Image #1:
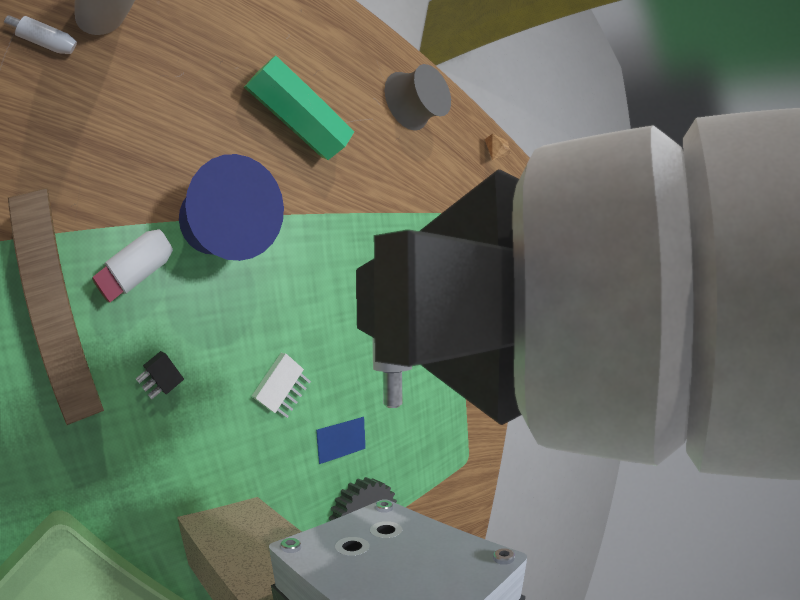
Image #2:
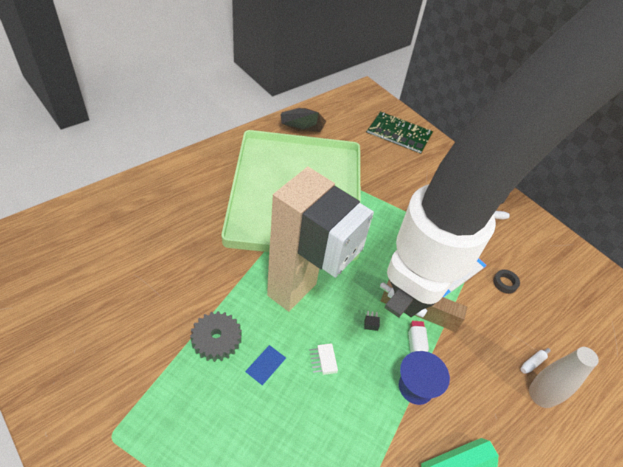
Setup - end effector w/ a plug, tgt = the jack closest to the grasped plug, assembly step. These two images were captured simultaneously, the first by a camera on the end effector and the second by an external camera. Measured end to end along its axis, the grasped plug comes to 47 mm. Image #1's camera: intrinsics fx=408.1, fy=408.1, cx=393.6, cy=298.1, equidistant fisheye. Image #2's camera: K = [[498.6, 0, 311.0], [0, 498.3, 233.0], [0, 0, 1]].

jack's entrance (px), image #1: (386,529)
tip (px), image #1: (392,406)
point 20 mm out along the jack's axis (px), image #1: (385,473)
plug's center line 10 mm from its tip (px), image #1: (392,372)
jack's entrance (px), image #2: (346,259)
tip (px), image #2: (381,284)
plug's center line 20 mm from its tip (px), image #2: (399,296)
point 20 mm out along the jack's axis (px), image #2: (363,271)
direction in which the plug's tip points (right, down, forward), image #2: [-0.78, -0.53, 0.33]
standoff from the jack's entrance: 40.9 mm
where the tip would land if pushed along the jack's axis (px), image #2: (345,259)
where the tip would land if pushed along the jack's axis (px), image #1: (394,528)
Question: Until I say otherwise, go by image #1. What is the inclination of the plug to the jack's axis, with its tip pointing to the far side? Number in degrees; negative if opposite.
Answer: 0
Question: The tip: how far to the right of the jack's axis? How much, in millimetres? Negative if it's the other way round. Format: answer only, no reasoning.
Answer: +2.5
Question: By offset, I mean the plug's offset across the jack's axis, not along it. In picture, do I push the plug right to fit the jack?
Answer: No
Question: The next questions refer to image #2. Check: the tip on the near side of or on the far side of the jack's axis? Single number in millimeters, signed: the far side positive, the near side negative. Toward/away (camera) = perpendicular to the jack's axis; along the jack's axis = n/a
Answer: -2.4
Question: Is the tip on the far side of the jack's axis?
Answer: no
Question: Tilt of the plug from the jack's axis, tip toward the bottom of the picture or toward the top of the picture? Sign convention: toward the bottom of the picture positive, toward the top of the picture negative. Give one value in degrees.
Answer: 0
